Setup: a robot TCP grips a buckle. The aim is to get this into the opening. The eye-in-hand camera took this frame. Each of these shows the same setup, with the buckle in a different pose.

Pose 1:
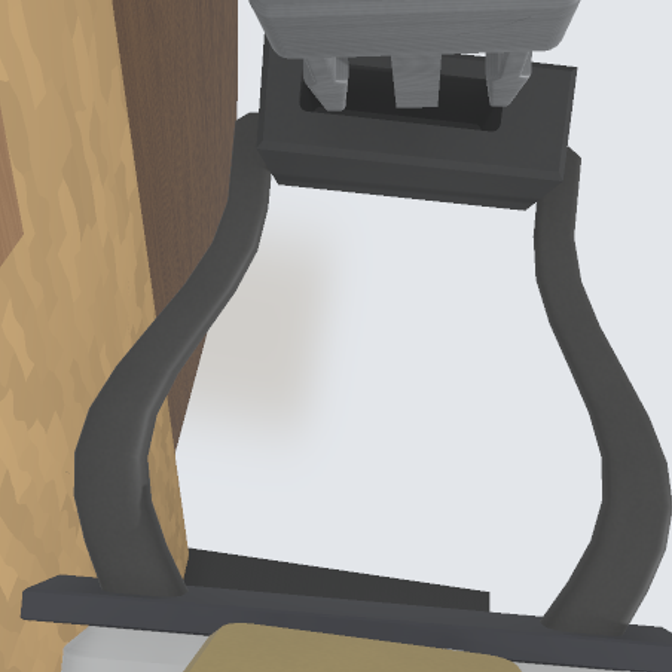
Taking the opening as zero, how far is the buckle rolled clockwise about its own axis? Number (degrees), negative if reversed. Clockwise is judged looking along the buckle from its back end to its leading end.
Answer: -6
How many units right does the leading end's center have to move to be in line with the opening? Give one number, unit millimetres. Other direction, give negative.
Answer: -2.1
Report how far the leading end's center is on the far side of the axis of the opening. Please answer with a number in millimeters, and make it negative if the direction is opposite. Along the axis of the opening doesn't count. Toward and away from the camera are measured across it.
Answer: 0.9
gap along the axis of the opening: 4.4 mm

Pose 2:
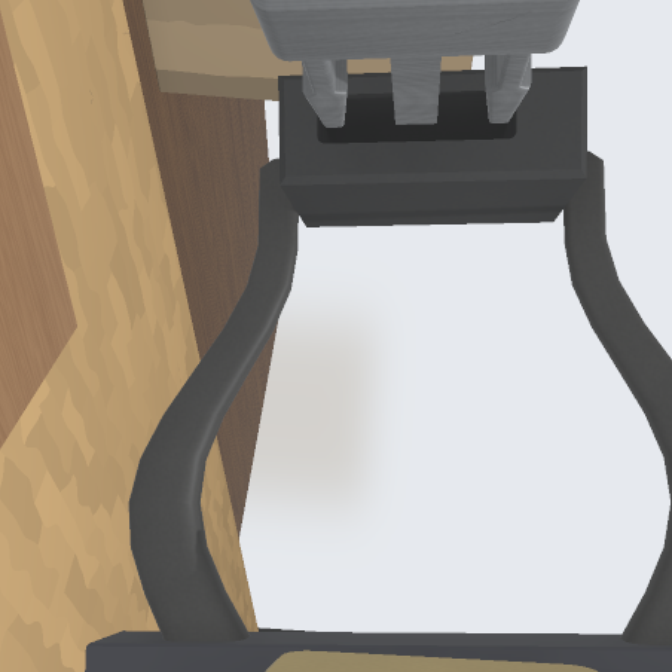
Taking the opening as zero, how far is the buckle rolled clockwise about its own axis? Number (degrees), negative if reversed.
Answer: 0
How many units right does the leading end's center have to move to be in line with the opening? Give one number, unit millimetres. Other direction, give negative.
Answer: 0.0
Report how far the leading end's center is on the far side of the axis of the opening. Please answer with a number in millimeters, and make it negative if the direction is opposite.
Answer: 0.0
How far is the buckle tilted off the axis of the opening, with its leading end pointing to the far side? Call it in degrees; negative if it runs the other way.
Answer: 0
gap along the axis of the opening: 6.5 mm

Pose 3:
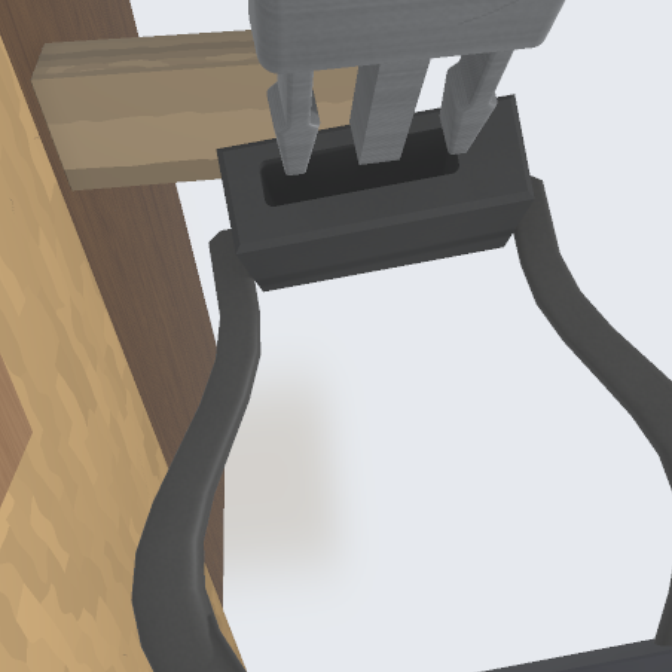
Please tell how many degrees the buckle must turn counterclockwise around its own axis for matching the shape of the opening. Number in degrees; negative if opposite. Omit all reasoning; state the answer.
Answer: -1
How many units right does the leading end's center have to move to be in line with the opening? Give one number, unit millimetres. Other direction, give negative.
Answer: -2.7
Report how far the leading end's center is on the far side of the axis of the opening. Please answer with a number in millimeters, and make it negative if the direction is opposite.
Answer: 0.5
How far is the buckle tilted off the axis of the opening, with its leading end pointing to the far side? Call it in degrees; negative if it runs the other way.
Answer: -8
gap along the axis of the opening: 9.1 mm

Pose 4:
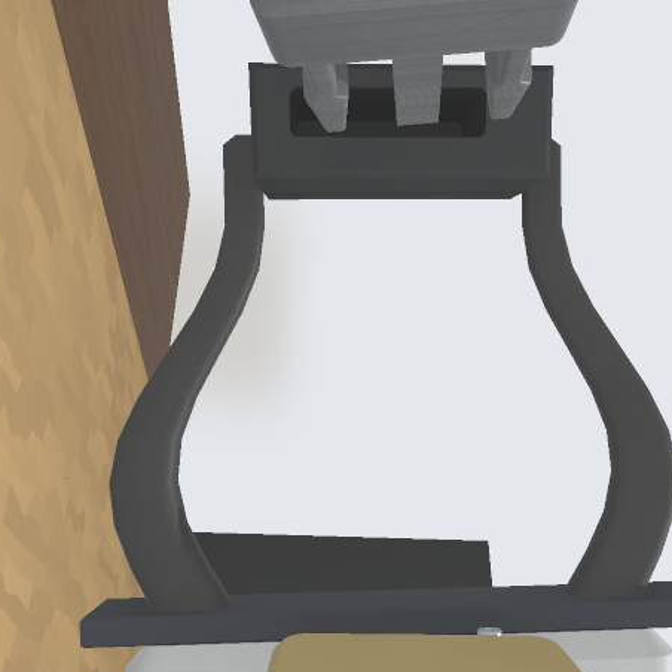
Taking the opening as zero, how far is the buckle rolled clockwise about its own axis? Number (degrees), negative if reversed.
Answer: -3
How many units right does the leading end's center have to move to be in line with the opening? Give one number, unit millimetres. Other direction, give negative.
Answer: -4.0
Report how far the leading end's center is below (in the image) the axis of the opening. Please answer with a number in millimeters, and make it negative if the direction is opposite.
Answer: 0.3
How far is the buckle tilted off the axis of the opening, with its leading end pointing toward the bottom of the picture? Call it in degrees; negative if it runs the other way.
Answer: 8
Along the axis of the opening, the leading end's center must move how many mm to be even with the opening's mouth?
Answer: Hard to tell from nearly end-on: roughly 4 to 20 mm. A side view would help.

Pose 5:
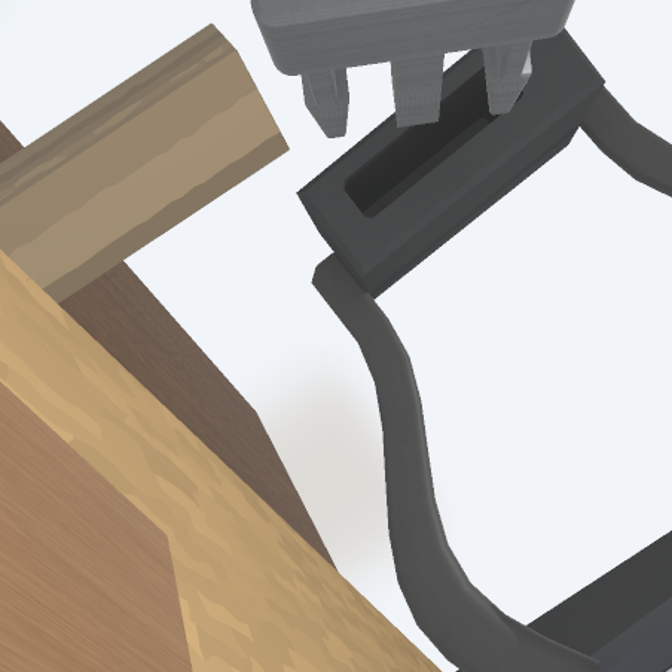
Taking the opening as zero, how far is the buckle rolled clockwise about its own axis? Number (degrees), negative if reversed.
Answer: 31
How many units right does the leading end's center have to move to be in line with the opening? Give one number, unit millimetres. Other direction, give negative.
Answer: 3.1
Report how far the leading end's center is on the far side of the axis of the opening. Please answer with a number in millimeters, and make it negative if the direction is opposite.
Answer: 3.6
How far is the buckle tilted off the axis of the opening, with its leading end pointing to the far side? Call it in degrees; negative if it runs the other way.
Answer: 0
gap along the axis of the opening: 6.8 mm

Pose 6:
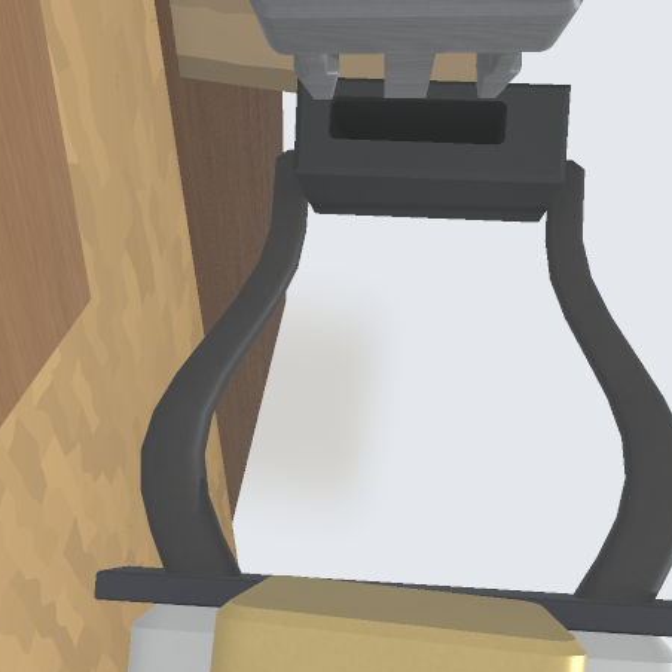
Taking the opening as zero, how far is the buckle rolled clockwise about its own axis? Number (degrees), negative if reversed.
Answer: -3
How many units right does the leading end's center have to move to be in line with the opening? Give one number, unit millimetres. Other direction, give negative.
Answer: 2.0
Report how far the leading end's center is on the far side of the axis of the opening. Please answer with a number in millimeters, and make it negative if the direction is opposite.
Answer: -1.3
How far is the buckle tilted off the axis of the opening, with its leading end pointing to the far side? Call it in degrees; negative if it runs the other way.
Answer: 8
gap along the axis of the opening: 23.7 mm

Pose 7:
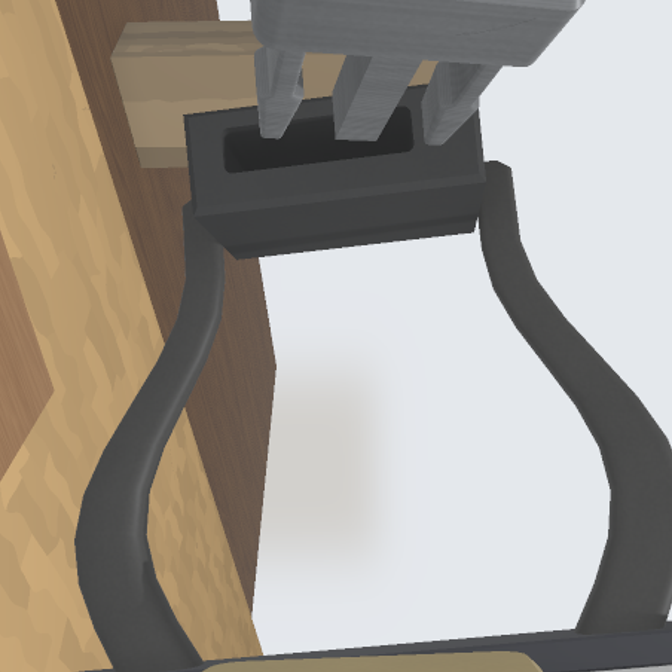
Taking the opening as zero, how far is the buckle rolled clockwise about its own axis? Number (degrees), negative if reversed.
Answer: 1
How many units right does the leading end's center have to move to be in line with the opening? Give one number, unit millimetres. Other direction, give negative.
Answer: -7.0
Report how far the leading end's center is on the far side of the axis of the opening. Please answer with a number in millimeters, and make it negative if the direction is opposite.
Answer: -4.0
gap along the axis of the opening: 12.7 mm

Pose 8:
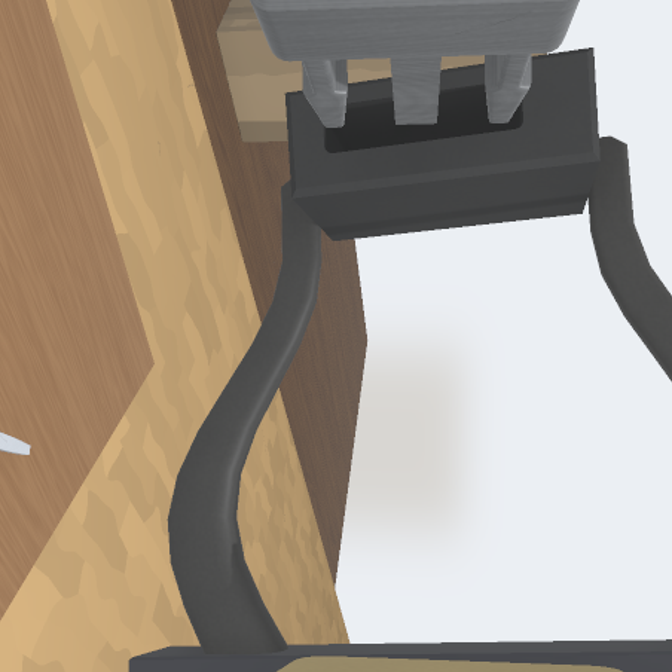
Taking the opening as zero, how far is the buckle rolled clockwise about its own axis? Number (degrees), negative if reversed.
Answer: 3
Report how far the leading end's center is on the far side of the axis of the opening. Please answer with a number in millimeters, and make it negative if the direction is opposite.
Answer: 0.1
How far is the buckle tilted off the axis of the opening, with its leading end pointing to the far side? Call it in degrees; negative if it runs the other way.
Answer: 4
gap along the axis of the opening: 6.1 mm
